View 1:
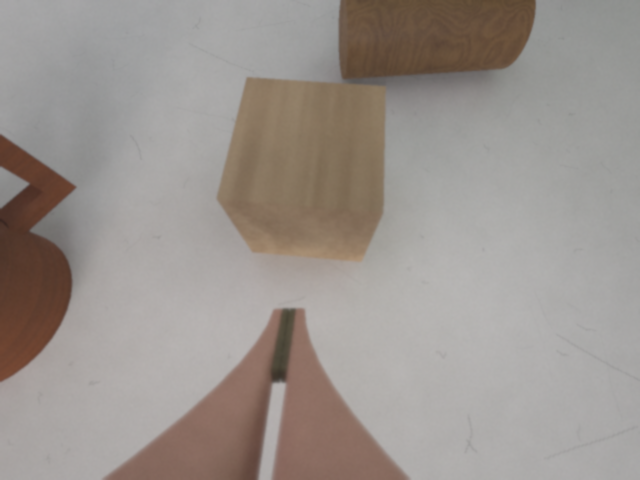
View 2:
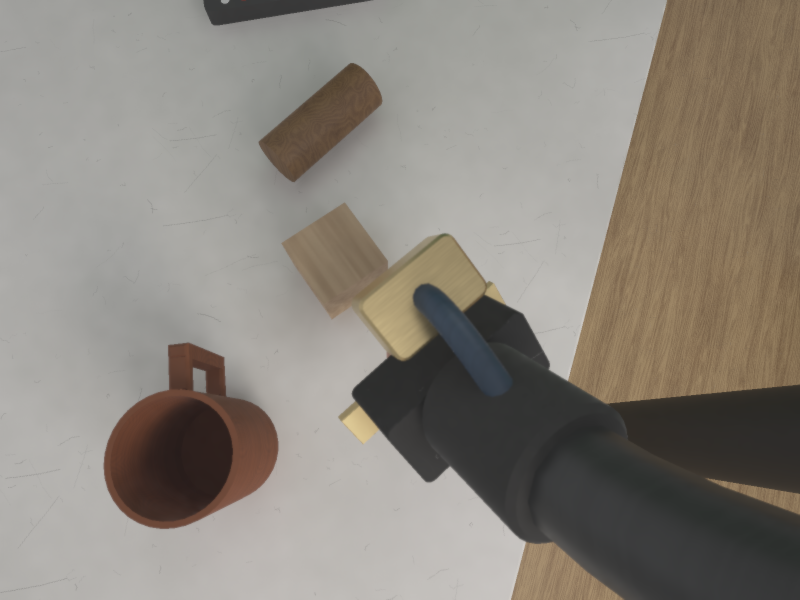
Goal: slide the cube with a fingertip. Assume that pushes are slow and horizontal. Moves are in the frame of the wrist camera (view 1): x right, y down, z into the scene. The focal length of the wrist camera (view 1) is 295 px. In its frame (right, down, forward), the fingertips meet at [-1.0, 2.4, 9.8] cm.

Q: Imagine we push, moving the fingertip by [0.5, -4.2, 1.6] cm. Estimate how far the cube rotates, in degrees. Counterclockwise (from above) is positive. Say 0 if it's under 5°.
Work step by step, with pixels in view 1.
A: The push goes from [289, 313] to [305, 195].
In view 1, it goes mostly up.
The center of mass is at [310, 179]. Projected to the push's height, it's at [309, 169].
The push's line passes through the center of mass.
Pushing up, through the center of mass, slides it with almost no turn.
Answer: 0
